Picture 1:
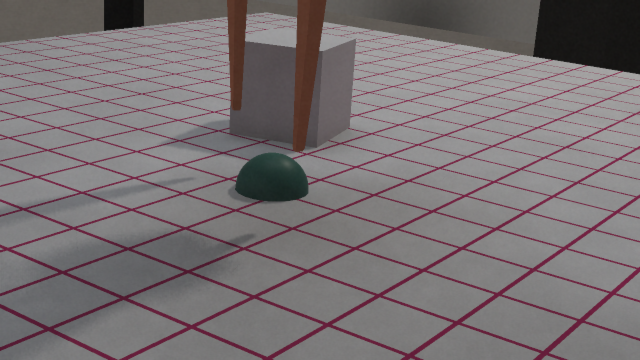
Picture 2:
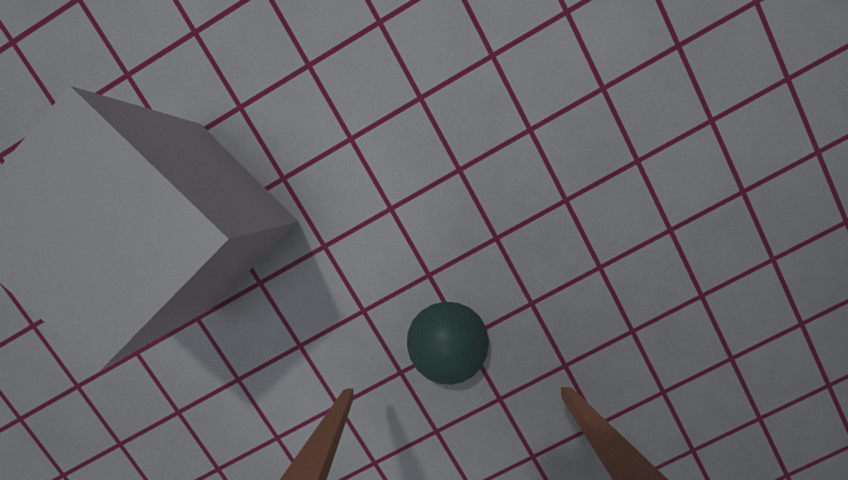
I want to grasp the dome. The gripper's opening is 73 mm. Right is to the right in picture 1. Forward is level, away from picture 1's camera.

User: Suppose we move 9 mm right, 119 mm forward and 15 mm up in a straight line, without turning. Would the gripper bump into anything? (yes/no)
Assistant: yes
